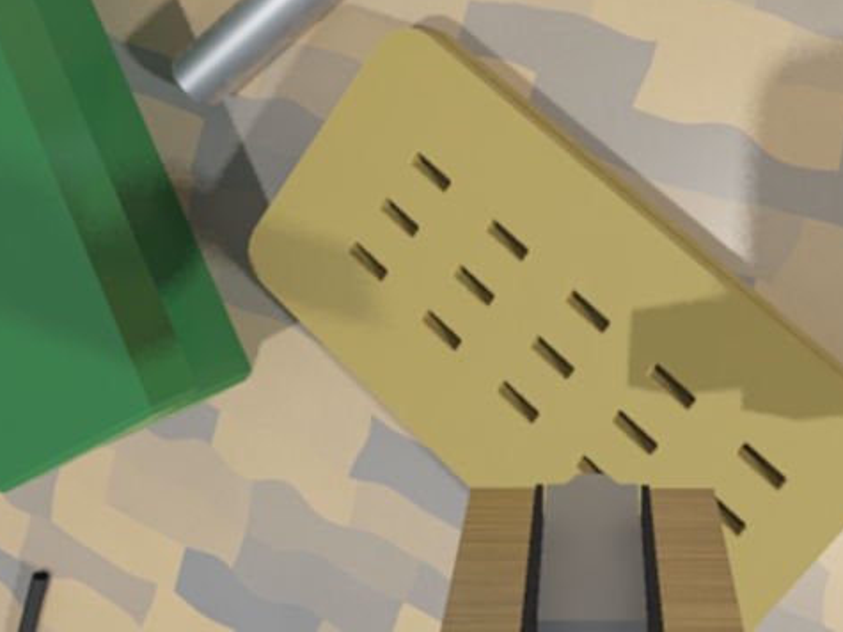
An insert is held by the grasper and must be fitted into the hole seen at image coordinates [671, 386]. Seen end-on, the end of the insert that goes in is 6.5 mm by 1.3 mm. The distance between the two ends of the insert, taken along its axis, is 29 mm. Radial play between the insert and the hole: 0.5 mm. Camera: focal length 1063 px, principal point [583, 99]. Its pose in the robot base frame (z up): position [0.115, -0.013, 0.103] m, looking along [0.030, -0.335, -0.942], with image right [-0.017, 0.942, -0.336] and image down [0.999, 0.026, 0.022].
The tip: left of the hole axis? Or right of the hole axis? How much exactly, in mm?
left, 3.2 mm
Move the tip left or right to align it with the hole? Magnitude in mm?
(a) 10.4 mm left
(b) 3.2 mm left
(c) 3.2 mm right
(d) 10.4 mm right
c
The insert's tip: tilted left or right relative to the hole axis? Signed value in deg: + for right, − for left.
-19
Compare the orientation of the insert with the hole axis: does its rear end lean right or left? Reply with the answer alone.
right
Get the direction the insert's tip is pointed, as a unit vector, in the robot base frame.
[-0.14, -0.33, -0.93]
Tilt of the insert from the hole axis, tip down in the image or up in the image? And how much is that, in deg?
up, 8°
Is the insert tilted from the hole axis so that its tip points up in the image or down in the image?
up
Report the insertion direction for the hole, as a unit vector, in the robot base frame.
[0.00, 0.00, -1.00]
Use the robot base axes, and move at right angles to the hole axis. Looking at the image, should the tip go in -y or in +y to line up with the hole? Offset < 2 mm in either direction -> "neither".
+y
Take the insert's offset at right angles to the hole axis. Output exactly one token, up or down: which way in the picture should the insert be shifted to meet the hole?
up
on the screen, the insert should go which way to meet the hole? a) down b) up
b
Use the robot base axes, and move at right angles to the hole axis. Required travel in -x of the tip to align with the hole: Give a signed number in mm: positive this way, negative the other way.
4.3
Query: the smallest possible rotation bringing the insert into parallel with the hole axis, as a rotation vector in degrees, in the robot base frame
[19, -8, 0]
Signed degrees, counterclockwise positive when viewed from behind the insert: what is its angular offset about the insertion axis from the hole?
+36
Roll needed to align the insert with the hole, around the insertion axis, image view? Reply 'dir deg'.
cw 36
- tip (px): [592, 476]
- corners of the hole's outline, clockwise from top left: [656, 363], [696, 398], [687, 410], [646, 374]
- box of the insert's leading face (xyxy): [577, 473, 606, 479]
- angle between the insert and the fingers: 0°
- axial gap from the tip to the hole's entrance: 24.7 mm
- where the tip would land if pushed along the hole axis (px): [649, 414]
